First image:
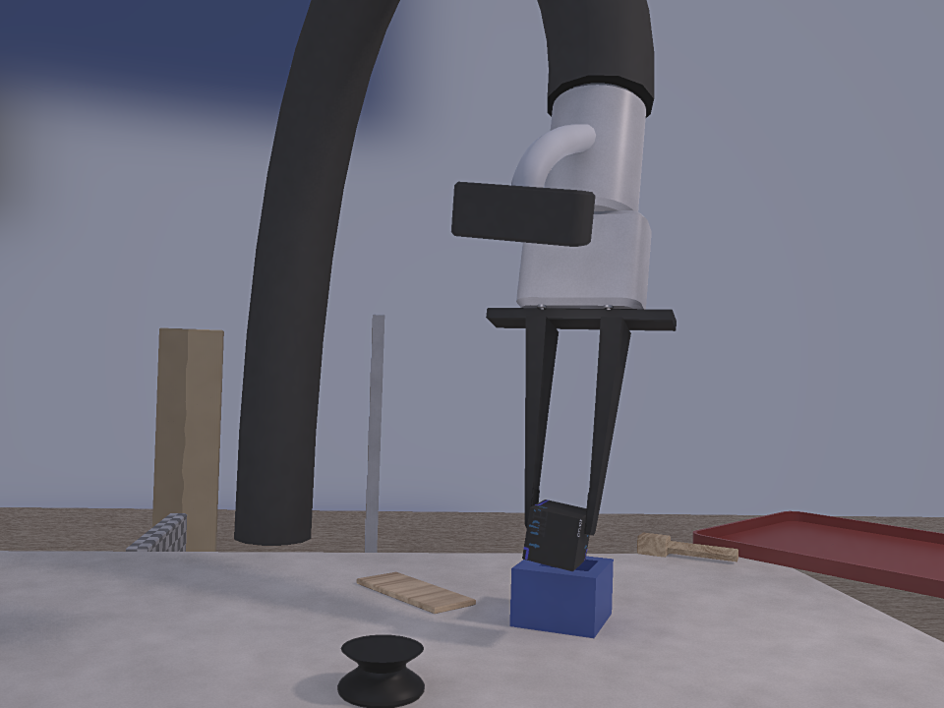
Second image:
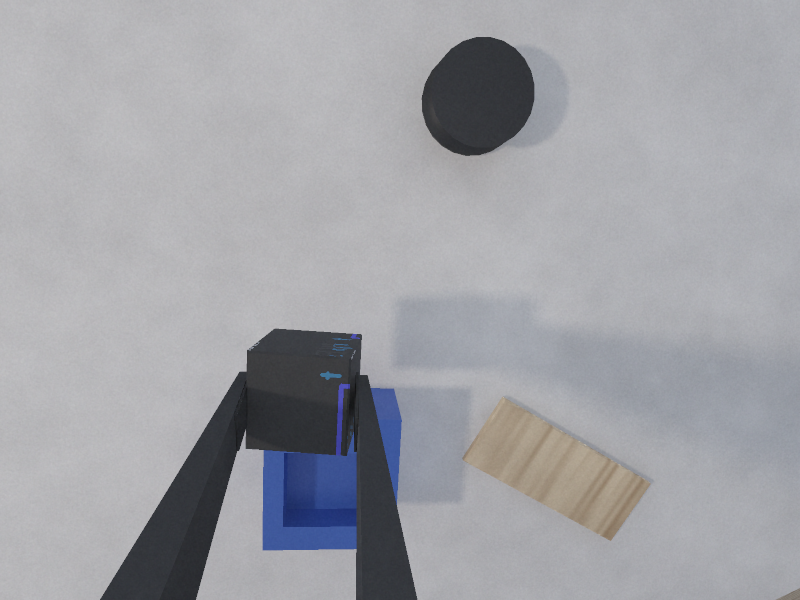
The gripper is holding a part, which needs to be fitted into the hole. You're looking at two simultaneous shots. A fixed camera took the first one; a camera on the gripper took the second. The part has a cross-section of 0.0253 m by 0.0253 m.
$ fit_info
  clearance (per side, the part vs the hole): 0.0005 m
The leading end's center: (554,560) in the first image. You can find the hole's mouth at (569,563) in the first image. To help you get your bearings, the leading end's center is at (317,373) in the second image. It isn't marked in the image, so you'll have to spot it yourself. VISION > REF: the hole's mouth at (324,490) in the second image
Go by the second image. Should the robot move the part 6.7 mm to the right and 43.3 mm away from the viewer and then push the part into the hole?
Not yet. Tilt the part's tail end 7° to the right, pivoting on its leading end. Then make that move, and guide it straight in.
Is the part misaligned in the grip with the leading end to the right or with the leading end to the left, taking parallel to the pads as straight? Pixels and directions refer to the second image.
right
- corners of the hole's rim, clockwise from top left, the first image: (538,565), (551,555), (598,560), (588,571)
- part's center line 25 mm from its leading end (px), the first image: (562,509)
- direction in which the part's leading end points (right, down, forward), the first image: [-0.15, 0.99, 0.04]
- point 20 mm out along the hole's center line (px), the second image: (320,527)
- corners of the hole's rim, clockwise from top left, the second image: (284,452), (365,453), (362,526), (282,527)
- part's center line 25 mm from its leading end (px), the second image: (297,403)
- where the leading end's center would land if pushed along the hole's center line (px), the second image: (319,362)
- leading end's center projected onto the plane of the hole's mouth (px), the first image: (553,583)
